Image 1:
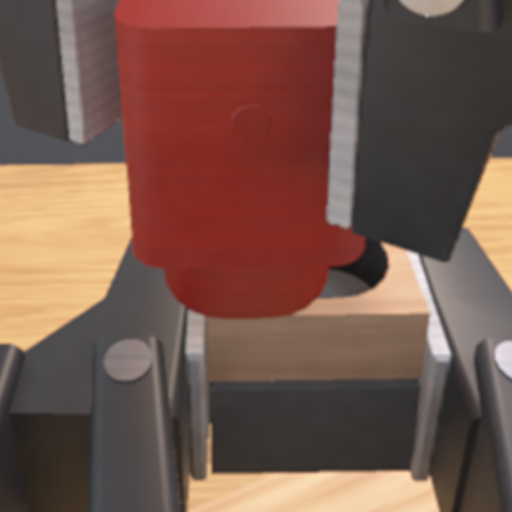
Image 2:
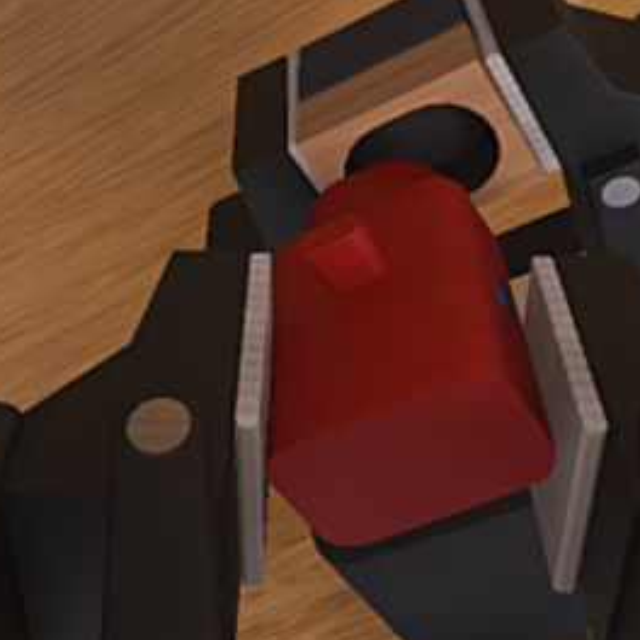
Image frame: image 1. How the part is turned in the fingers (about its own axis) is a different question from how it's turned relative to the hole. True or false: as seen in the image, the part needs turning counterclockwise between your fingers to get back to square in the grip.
False
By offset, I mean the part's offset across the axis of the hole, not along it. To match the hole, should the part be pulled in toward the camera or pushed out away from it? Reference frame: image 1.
Pushed out
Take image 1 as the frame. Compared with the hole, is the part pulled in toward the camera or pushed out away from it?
Pulled in
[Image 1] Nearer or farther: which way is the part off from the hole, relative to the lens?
Nearer
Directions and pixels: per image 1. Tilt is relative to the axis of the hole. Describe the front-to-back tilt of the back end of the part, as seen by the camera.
Leaning toward the camera
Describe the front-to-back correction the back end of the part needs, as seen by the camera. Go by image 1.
Leaning away from the camera
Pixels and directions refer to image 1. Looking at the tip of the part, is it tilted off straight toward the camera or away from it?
Away
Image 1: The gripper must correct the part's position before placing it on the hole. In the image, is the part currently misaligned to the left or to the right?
To the left
